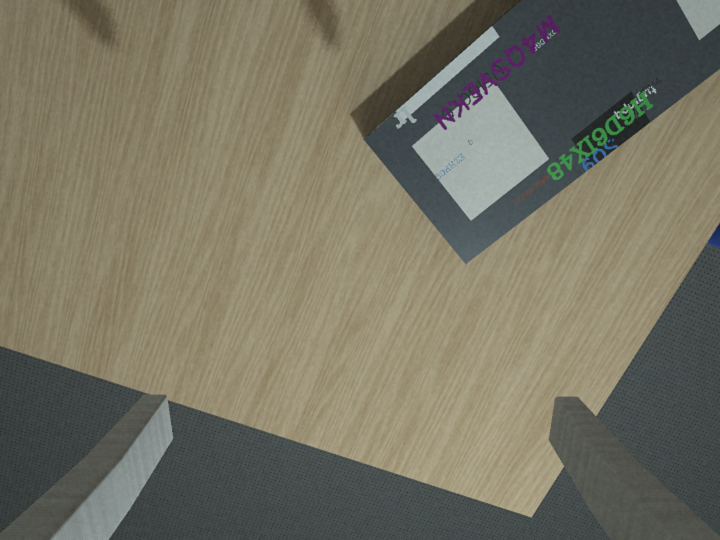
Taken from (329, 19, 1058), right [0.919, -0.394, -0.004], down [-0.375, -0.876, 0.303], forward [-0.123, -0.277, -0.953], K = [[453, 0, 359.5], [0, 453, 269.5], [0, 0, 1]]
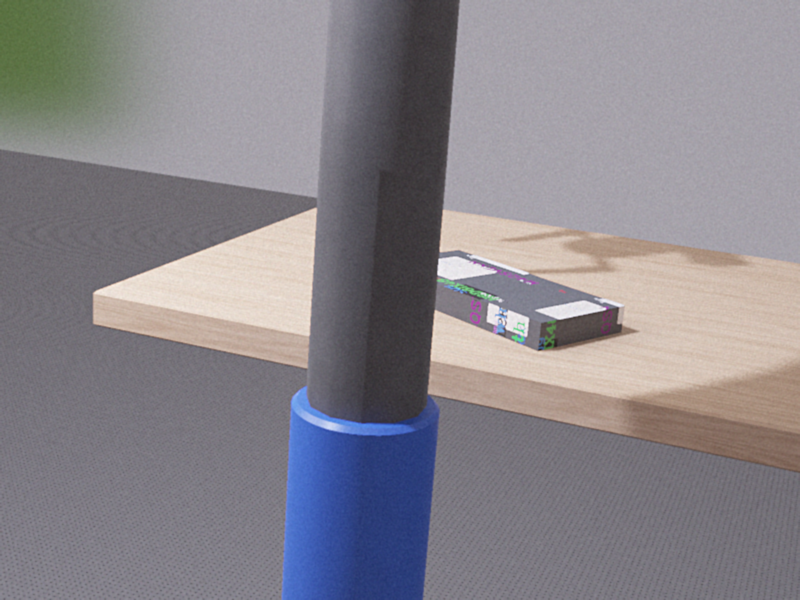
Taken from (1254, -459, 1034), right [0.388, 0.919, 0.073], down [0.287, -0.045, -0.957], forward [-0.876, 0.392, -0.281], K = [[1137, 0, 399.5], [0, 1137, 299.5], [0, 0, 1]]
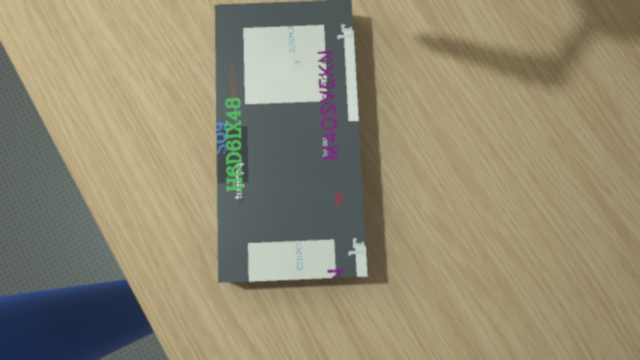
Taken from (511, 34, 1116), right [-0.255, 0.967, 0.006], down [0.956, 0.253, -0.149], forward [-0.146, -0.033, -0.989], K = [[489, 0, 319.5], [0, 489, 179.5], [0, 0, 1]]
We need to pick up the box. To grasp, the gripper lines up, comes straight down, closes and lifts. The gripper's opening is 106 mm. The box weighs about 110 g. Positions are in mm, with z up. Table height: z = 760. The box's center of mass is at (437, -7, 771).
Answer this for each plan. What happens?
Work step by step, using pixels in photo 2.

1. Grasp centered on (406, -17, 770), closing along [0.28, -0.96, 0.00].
Open fingertips: (420, 295) and (510, 281)
Their height above the table: 10 mm
Way in: clear.
The fingers overlap it by 13 mm from their tips.
Width at the pads: 99 mm
Once gripped, the pads press on it head-on.
Weight: about 110 g
Center of mass: (494, 295), 33 mm horizontally from the middle of where it's gripped
The pads can hold that.
Answer: It's held firmly, and lifts cleanly.
